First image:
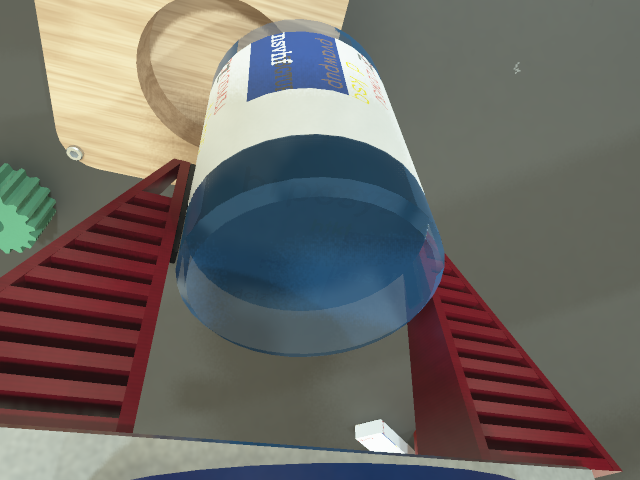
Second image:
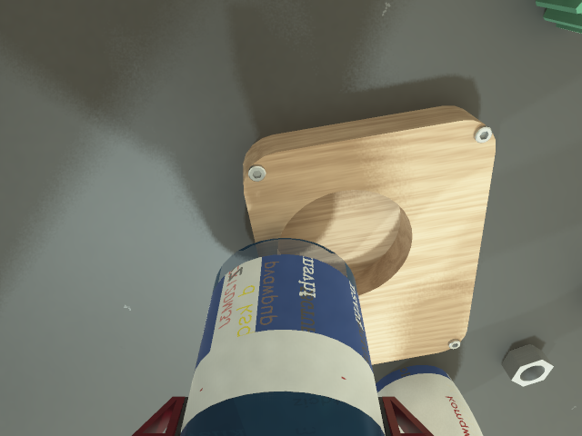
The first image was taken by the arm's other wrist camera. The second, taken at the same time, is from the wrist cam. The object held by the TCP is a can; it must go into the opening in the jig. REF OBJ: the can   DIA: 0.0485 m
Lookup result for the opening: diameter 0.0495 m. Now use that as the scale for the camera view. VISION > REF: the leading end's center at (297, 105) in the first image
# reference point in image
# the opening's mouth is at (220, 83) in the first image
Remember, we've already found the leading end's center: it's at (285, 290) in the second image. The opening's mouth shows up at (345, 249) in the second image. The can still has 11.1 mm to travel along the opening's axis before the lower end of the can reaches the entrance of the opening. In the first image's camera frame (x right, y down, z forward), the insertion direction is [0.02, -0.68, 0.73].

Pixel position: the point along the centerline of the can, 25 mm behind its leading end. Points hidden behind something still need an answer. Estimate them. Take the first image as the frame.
(301, 155)
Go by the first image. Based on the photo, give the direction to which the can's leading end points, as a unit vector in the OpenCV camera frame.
[-0.08, -0.71, 0.70]
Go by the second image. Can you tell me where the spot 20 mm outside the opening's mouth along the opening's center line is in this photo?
(358, 287)
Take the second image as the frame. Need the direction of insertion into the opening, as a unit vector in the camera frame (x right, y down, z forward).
[-0.11, -0.55, 0.83]
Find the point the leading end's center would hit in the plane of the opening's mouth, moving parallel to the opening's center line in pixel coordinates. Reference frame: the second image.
(282, 270)
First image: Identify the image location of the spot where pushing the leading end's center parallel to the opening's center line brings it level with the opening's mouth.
(299, 88)
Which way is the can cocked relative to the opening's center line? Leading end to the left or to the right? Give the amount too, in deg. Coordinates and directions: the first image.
6° left
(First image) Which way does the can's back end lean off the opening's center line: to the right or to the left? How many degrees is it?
6° right
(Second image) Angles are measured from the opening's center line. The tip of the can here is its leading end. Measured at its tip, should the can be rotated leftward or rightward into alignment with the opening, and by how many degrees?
Leftward, 6°
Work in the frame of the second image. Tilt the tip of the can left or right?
Left
